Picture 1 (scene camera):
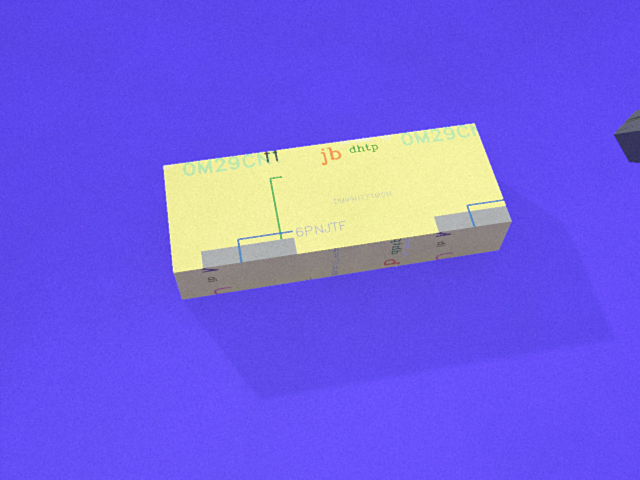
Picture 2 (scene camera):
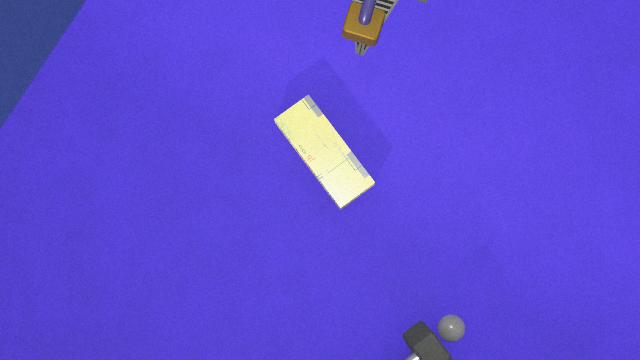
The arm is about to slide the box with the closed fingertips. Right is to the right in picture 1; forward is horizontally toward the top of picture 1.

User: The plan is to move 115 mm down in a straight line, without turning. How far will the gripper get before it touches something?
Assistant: All the way
